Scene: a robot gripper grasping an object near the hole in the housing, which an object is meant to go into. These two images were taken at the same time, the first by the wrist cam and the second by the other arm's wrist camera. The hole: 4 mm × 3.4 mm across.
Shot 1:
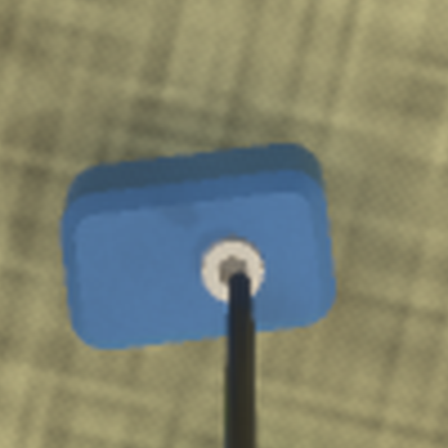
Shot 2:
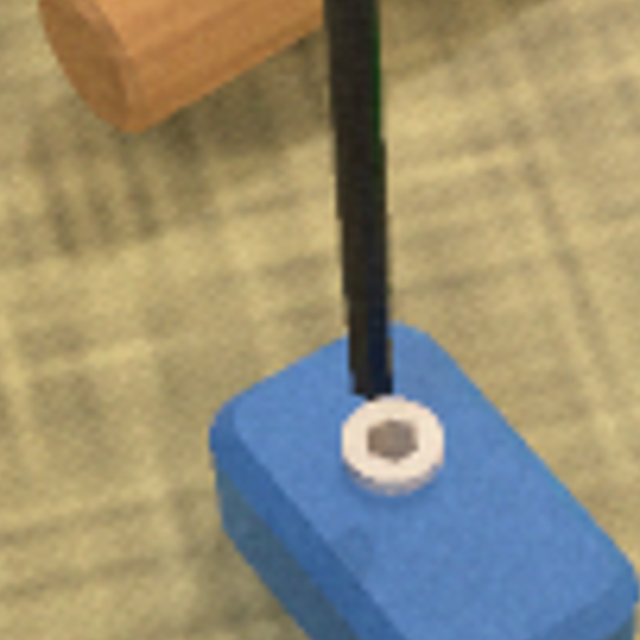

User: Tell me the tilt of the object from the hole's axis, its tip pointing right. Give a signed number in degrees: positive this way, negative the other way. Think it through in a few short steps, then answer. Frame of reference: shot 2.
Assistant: Tip at (372, 385)
30 mm back along its center line: (354, 74)
If it were straight, that would be at (354, 74)
The difference has a component of 0.0 px left
At about 17.03 px/mm, that's 0.0 / 17.03 = 0.0 mm
Its tail end leans asin(0.0 / 30) = 0° that way
=> 0
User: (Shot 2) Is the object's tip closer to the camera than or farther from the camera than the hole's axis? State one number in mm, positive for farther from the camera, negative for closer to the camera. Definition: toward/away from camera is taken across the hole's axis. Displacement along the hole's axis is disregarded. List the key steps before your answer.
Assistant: Shot 2: tip at (372, 385), hole at (392, 439)
Shot 1: tip at (239, 284), hole at (232, 271)
Let g be the gap along the axis, d the offset away from shot 2's camera, and s the offset to the right in shot 2
s ≈ -1.2 mm
In shot 2 it looks 3.8 mm out along the axis: 0.59 g + 0.81 d = 3.8
In shot 1 it looks 0.8 mm across the axis (right is positive): 0.9 d - 0.43 s = 0.8
Solving: g = 6.0 mm, d = 0.3 mm
=> 0.3
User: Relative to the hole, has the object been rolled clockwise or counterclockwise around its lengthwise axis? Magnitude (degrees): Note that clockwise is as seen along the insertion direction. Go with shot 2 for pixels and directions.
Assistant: Hard to tell from this view: probably between 39° clockwise and 0°. I'd look again from closer, or from another side.
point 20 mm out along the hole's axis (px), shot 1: (232, 345)
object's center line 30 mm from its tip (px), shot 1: (240, 404)
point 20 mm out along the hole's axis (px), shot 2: (383, 254)
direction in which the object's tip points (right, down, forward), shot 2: [-0.01, 0.47, 0.88]
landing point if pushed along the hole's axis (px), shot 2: (375, 436)
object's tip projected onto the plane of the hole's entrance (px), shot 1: (239, 263)
